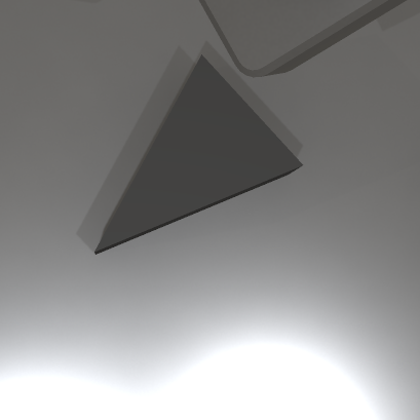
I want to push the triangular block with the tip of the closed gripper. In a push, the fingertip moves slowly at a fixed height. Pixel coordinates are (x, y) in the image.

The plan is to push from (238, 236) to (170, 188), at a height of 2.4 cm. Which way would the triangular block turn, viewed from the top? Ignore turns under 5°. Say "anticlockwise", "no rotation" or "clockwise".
clockwise
